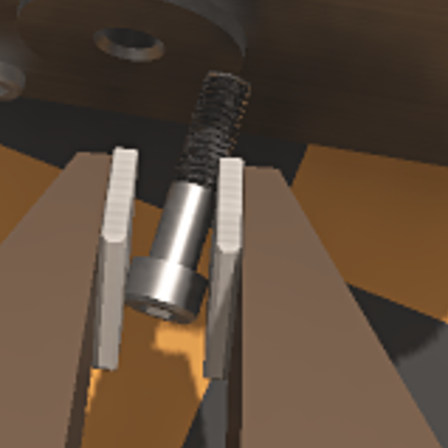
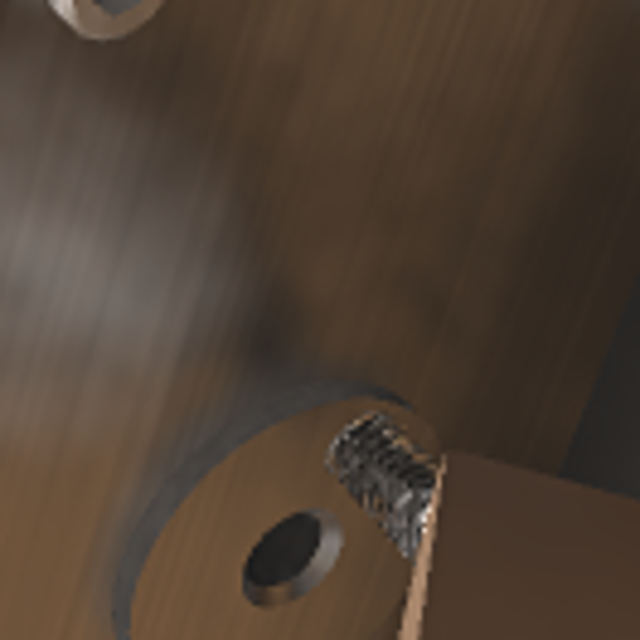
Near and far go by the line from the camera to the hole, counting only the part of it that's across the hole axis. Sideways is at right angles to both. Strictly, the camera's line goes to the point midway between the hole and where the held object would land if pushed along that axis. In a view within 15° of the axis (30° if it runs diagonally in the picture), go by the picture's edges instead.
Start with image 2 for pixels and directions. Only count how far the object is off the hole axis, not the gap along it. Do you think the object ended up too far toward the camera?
Yes
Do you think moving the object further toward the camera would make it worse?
Yes
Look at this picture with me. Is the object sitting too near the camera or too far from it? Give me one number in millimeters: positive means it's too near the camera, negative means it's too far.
+6 mm
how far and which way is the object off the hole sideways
6 mm right
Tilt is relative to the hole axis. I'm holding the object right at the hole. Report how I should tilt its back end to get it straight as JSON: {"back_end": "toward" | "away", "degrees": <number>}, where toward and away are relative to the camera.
{"back_end": "toward", "degrees": 9}
